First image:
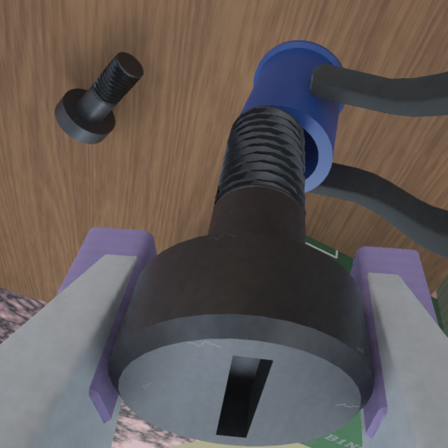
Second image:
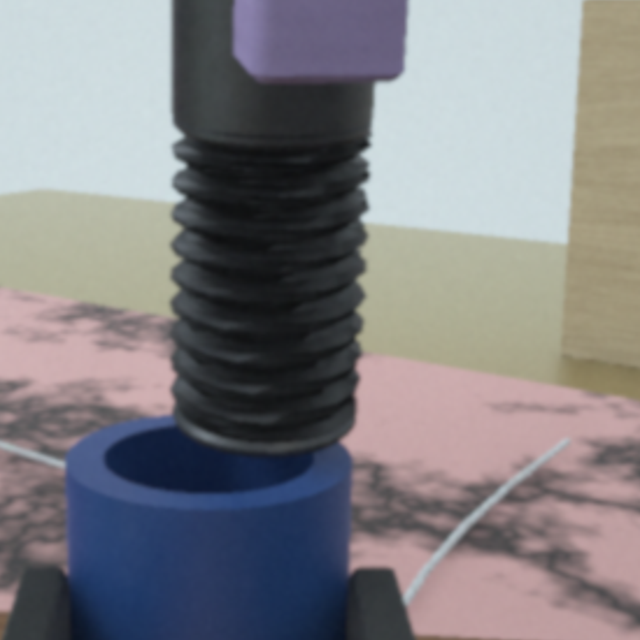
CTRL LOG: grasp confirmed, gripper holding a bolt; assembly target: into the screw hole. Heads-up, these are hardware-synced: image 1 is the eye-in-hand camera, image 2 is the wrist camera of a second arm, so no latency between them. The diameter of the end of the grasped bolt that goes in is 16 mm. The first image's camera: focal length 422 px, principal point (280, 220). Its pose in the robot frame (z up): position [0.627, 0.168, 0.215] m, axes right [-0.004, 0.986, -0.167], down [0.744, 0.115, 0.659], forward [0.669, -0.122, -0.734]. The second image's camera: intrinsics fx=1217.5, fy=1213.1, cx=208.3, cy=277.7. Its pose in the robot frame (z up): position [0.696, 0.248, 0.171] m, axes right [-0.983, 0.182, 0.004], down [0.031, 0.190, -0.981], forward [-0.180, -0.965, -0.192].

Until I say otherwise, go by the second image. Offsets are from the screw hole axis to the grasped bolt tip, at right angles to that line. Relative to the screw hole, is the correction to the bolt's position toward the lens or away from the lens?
Toward the lens
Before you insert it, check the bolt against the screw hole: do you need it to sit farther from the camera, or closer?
Closer
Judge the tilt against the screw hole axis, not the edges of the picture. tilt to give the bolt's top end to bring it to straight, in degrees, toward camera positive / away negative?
-8°
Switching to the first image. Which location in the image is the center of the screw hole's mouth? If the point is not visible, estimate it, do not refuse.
(279, 154)
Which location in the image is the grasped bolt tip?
(266, 138)
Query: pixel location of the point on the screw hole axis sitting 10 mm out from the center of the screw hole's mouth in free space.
(271, 181)
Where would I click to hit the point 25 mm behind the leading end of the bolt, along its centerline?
(258, 219)
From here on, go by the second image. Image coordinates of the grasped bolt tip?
(263, 418)
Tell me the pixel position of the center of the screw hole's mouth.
(208, 455)
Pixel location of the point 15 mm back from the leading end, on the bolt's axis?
(268, 248)
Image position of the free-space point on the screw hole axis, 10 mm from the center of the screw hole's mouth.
(208, 337)
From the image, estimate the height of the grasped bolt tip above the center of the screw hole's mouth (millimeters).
2 mm
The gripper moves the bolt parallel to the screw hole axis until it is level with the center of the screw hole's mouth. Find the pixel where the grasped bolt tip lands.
(263, 442)
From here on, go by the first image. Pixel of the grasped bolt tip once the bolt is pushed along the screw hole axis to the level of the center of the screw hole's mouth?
(268, 133)
